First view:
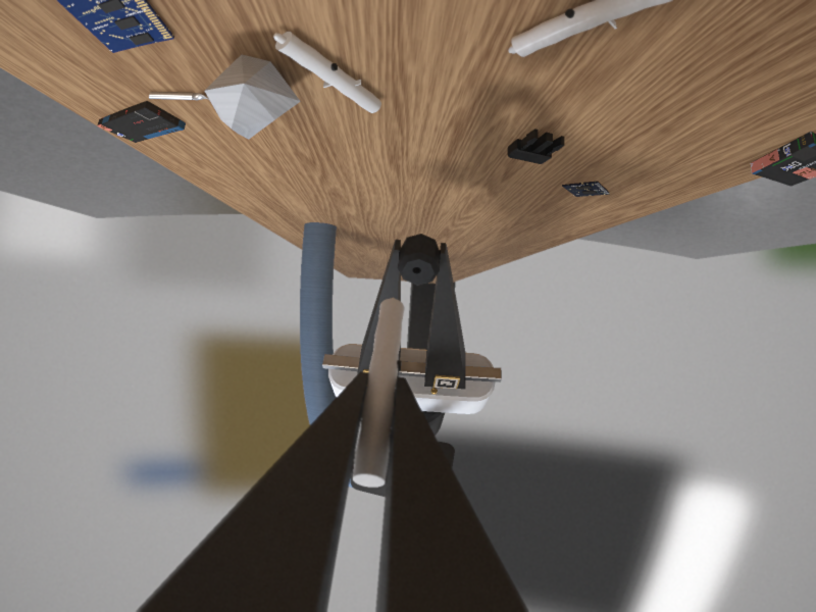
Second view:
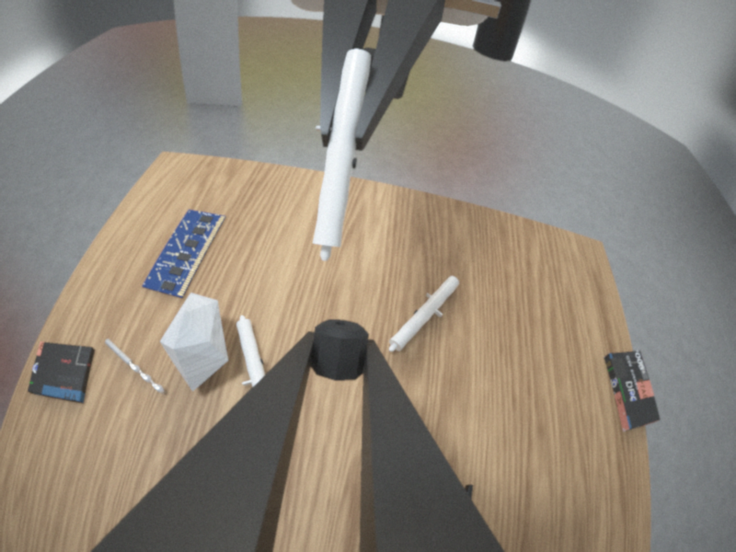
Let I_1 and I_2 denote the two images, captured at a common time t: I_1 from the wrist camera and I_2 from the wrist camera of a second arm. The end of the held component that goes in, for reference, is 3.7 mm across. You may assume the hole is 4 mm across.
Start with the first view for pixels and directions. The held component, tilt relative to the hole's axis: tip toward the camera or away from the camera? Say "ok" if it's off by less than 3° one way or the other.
ok
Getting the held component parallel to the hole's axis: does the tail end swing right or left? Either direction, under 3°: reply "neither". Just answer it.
neither
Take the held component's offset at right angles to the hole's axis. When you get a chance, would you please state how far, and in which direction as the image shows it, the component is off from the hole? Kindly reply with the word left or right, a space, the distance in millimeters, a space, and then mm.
left 9 mm
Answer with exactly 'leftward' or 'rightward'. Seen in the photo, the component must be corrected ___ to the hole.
rightward
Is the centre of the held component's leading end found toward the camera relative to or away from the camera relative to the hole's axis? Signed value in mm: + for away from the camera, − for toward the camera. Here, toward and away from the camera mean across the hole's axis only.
0
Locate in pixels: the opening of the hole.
(416, 270)
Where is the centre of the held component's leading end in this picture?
(393, 299)
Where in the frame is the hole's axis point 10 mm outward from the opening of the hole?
(415, 284)
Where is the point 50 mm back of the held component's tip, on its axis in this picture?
(379, 397)
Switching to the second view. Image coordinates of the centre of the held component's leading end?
(324, 260)
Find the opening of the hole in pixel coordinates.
(340, 323)
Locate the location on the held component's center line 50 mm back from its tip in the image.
(346, 124)
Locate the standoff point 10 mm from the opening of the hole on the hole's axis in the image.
(344, 296)
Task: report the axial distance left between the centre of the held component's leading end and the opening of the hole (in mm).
22 mm
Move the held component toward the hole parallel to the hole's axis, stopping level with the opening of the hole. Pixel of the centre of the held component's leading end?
(317, 319)
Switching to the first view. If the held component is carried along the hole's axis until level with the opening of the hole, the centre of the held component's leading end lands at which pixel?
(398, 267)
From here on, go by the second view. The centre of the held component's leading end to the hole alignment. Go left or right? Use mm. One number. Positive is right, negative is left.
9
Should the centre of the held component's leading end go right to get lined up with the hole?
Yes
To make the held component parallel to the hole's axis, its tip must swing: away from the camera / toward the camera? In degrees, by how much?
Away, 2°
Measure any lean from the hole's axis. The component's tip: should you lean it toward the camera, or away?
away
